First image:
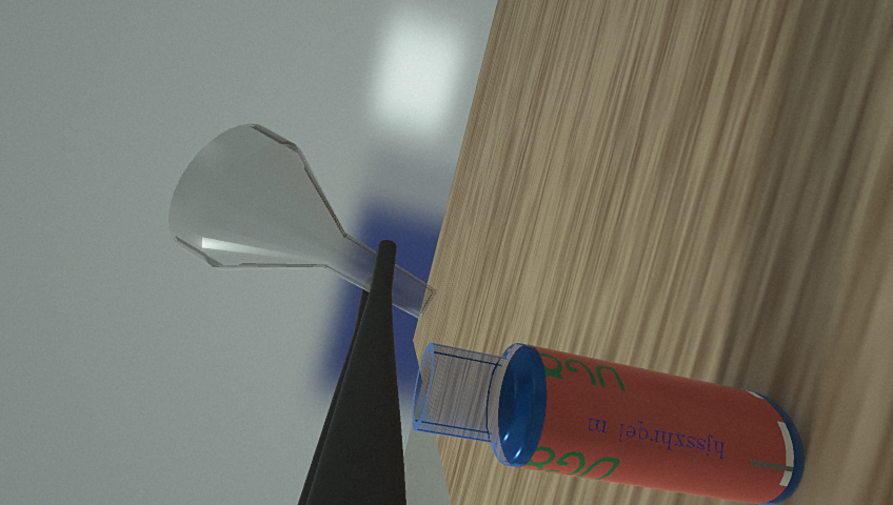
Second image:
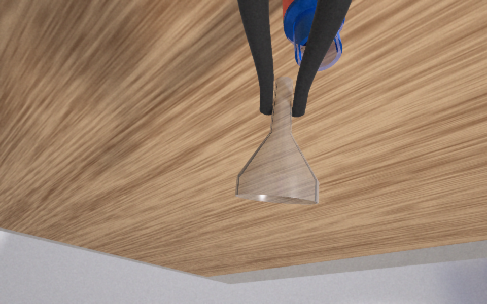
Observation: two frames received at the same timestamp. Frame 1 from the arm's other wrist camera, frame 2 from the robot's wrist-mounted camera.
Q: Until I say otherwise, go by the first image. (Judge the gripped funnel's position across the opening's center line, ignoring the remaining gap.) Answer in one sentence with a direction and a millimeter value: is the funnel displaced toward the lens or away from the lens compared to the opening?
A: It is displaced 4.9 mm toward the lens.

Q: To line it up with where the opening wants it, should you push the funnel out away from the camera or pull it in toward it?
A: Push out

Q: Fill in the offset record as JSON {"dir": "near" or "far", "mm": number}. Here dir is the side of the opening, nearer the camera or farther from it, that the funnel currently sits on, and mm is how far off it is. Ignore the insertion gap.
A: {"dir": "near", "mm": 4.9}

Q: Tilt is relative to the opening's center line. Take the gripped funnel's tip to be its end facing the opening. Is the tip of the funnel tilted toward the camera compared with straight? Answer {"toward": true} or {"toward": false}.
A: {"toward": true}

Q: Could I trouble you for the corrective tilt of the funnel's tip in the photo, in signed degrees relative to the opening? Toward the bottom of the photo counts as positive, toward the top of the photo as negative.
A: -19°

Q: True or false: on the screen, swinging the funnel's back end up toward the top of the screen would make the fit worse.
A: True

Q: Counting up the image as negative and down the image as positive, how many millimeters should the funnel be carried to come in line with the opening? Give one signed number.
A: +22.2 mm
